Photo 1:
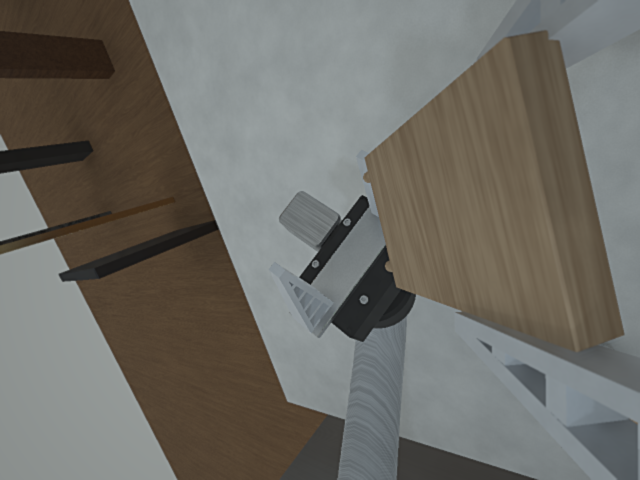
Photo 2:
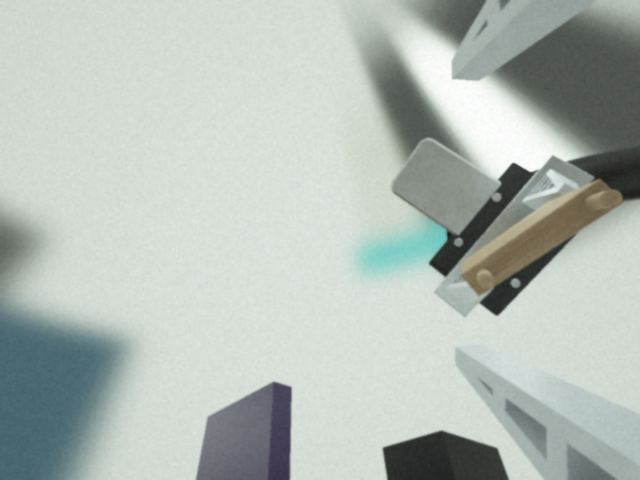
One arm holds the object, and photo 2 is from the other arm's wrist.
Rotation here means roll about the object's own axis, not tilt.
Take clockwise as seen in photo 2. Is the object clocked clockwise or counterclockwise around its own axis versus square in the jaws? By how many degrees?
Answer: clockwise, 13.6 degrees
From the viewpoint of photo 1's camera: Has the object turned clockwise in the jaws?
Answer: no
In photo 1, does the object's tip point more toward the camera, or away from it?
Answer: away
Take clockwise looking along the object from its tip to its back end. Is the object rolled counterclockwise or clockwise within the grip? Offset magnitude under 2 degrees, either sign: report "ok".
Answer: clockwise
